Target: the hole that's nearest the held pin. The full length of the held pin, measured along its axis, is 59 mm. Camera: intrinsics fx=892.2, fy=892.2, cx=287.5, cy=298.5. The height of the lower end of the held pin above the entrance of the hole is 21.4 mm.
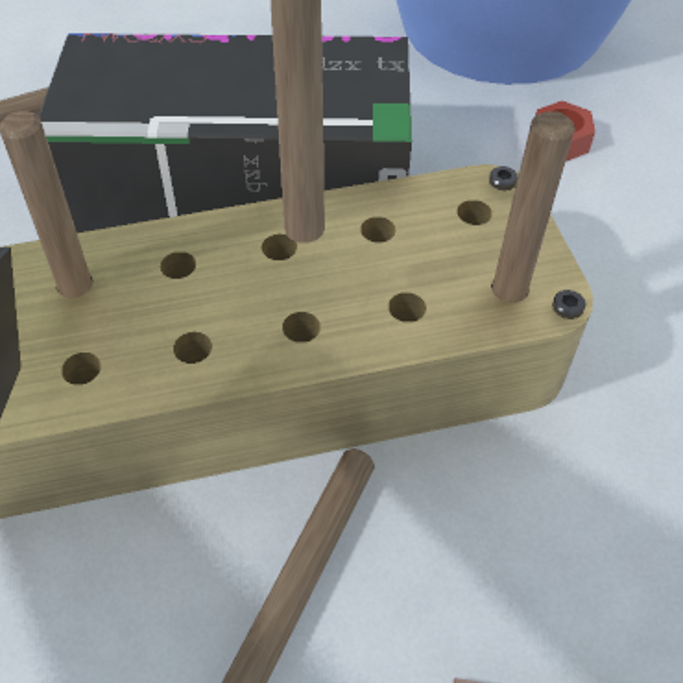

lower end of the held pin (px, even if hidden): [304, 232]
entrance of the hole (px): [301, 327]
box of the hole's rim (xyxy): [282, 311, 320, 342]
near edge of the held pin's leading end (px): [305, 242]
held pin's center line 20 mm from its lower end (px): [300, 129]
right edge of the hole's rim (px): [320, 326]
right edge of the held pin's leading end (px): [319, 231]
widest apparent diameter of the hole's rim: 38 px
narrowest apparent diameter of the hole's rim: 31 px
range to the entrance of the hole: 15.3 cm
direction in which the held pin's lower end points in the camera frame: [0.04, 0.65, 0.76]
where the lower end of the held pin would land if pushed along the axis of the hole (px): [306, 315]
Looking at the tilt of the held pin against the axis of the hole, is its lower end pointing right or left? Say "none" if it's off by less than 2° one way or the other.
none
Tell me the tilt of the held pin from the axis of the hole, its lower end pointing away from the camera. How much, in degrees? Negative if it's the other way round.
-2
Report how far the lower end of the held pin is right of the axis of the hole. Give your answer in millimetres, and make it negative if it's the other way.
+1.0
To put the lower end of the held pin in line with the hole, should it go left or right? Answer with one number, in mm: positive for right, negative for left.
-1.0
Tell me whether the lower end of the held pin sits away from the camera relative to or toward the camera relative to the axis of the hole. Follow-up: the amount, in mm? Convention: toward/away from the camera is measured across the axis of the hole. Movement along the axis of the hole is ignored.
away, 2.4 mm
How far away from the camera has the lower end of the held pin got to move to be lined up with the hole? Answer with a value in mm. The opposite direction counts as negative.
-2.4
